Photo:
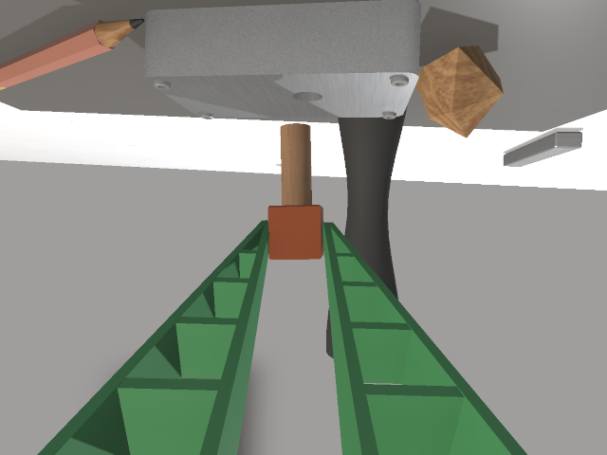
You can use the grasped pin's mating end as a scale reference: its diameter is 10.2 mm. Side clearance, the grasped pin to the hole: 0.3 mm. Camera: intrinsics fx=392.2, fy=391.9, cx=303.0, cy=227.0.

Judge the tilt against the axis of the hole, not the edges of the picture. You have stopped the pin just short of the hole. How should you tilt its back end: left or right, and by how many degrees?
Left, 3°
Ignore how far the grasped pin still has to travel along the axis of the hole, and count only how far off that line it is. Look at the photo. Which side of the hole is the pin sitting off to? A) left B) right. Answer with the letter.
A
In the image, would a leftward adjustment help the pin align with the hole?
No
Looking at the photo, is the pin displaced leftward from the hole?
Yes
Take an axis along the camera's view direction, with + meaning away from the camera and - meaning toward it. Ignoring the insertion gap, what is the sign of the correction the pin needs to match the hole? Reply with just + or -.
+
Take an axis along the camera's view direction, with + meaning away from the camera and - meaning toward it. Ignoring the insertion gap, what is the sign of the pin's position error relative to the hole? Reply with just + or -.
-
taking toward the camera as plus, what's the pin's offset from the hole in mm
+8.1 mm
